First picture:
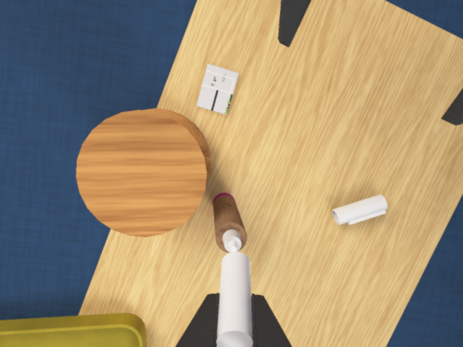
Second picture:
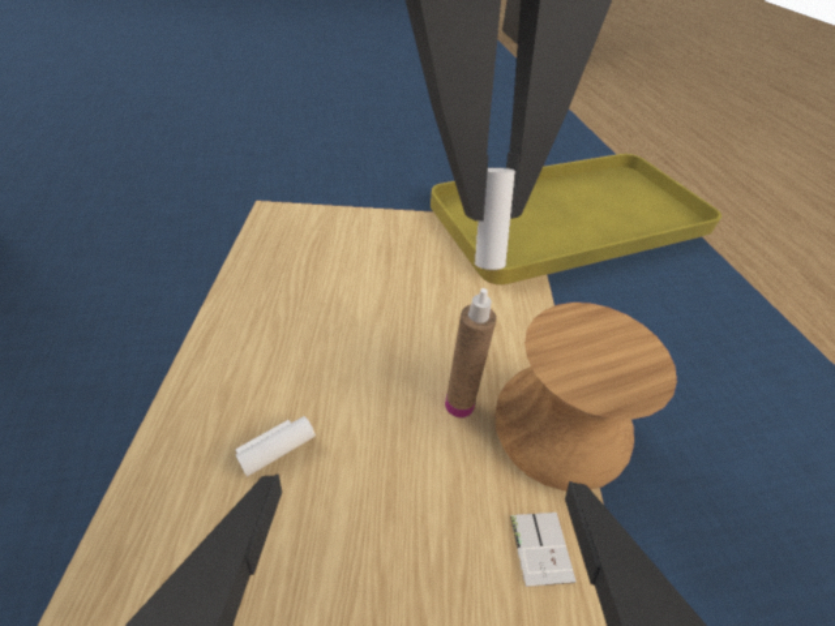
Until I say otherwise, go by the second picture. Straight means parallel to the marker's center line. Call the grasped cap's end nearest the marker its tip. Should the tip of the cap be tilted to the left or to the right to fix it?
The tip should be tilted to the left.

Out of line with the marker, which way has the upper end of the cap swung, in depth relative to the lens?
Away from the lens
